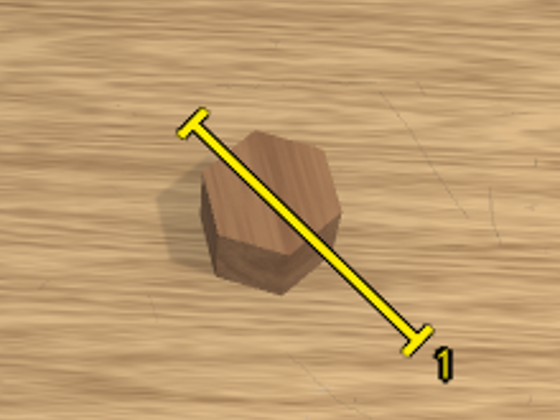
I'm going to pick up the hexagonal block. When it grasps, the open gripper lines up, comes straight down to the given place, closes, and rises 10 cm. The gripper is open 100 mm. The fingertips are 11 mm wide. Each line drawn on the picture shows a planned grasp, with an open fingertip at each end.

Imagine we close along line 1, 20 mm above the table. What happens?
It's held firmly, and lifts cleanly.
